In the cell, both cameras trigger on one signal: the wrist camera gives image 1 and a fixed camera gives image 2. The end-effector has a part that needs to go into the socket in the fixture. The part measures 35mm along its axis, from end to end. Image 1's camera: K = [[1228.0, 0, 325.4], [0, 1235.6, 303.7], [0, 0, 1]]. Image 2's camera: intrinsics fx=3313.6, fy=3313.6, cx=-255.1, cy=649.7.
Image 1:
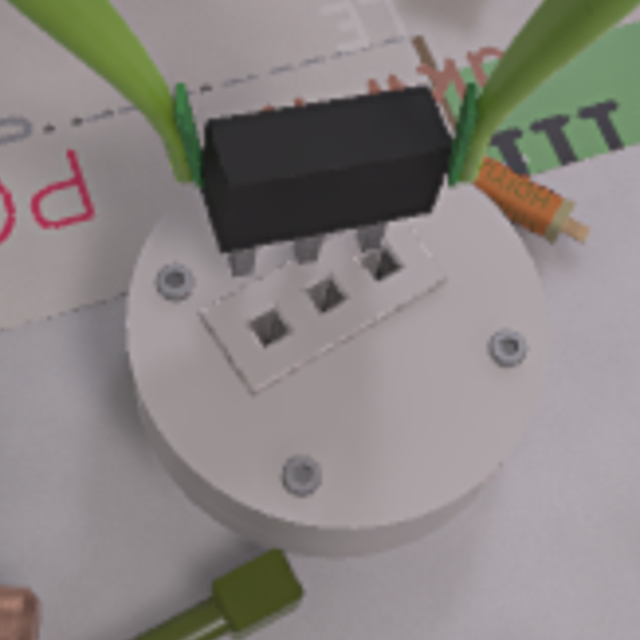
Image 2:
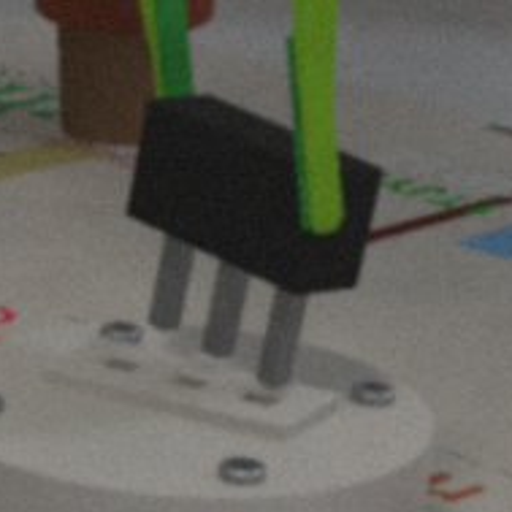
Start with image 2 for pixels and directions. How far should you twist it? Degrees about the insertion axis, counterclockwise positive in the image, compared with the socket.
+17

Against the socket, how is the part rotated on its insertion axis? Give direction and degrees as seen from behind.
Clockwise 17°

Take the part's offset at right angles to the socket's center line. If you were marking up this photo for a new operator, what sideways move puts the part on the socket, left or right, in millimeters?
Left, 3.7 mm

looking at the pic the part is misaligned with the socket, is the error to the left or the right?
to the right

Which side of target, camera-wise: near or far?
Far.

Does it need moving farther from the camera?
No.

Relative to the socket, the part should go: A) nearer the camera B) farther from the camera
A

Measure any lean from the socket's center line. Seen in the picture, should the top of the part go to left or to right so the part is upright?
left

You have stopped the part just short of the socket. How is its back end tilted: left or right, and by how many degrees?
Right, 7°

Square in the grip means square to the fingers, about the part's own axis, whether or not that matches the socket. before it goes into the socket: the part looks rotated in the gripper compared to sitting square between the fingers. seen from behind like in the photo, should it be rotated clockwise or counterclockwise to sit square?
clockwise

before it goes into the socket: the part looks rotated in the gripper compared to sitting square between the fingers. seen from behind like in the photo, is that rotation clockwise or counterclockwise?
counterclockwise
